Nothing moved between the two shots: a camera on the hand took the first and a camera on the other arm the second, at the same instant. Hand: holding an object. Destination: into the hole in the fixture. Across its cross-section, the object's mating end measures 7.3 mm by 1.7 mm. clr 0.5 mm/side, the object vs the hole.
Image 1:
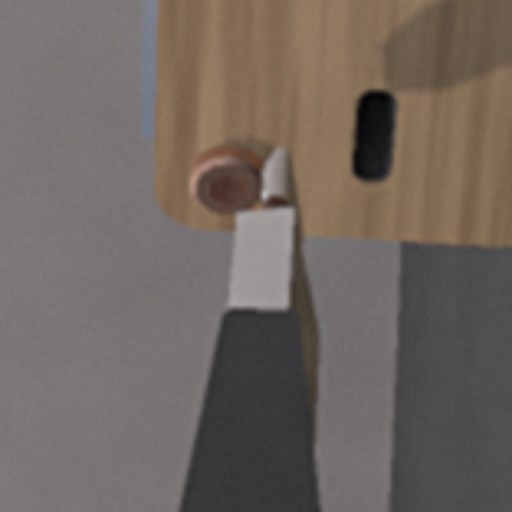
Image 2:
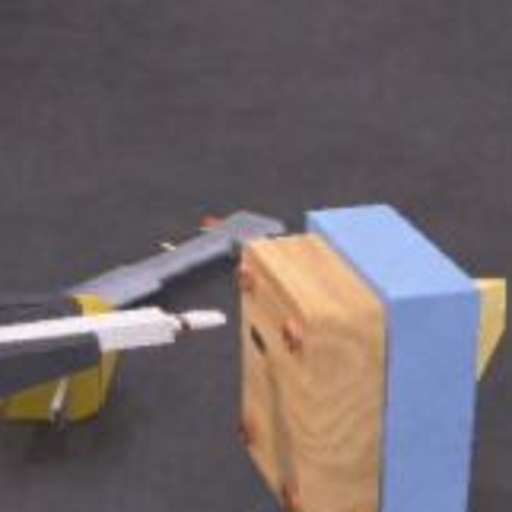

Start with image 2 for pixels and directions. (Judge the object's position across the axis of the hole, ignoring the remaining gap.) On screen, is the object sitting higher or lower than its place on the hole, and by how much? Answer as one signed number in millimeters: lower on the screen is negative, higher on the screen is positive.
+5 mm

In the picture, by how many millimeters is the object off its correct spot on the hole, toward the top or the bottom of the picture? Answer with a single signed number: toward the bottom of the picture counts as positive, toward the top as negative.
-5 mm

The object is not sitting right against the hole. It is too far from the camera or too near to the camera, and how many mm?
Too near to the camera, by 5 mm.

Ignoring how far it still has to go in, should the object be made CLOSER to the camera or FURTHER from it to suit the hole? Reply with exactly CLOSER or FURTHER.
FURTHER
